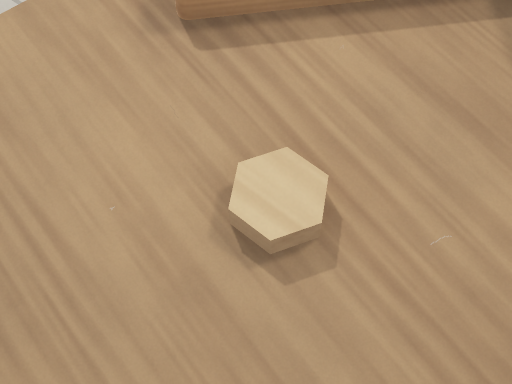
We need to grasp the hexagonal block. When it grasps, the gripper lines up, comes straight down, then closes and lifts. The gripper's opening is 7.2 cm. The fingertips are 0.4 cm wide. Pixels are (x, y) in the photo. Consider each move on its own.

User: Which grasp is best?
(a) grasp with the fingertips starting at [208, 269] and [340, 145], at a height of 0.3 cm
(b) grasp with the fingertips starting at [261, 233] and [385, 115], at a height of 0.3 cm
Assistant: (a)

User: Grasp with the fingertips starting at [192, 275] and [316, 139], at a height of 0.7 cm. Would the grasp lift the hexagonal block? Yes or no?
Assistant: Yes

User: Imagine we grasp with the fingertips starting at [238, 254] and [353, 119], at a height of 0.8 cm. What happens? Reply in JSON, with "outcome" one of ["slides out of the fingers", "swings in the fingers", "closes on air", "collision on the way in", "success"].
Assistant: {"outcome": "success"}
